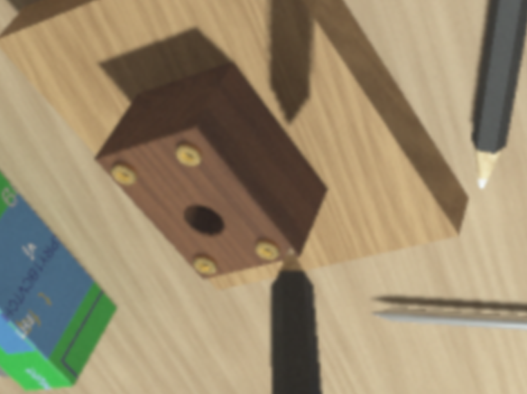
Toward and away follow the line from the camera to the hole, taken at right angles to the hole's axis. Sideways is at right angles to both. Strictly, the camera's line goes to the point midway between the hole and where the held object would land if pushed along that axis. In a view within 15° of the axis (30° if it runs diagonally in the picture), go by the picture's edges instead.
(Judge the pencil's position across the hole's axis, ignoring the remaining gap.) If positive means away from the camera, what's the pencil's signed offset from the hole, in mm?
-12 mm

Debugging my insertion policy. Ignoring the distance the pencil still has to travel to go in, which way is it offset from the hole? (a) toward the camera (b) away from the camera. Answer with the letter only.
a

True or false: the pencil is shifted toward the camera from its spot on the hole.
True

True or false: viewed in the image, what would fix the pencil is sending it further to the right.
False

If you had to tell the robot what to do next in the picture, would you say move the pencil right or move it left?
I'd say move it left.

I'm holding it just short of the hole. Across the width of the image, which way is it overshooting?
To the right.

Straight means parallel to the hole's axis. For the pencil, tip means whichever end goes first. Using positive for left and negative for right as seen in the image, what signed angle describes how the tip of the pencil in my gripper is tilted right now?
10°

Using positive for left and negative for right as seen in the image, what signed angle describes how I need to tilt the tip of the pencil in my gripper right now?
-10°

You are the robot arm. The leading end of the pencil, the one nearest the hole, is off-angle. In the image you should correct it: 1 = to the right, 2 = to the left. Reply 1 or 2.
1

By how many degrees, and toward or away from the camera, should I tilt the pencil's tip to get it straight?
25 degrees, toward the camera.

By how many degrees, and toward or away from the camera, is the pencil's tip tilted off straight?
25 degrees, away from the camera.

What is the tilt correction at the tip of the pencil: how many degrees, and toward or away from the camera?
25° toward the camera
